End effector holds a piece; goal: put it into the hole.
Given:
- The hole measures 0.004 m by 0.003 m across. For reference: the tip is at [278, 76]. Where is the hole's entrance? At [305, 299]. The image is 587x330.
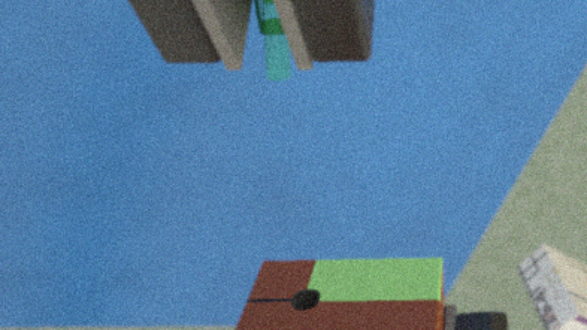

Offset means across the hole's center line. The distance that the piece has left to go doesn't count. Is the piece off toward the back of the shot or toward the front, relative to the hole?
Toward the back
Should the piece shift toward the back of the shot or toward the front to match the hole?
Toward the front
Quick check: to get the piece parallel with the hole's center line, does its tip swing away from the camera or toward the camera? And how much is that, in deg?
Away, 4 degrees
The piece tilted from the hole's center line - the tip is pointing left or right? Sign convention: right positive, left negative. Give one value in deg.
-2
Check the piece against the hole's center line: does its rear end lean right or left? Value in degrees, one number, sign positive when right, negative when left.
2
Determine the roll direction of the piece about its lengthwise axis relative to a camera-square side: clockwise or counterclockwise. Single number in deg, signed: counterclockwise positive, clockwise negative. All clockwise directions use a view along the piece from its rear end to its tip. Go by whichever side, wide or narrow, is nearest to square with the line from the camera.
-1
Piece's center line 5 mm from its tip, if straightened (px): [275, 34]
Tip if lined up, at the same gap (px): [287, 79]
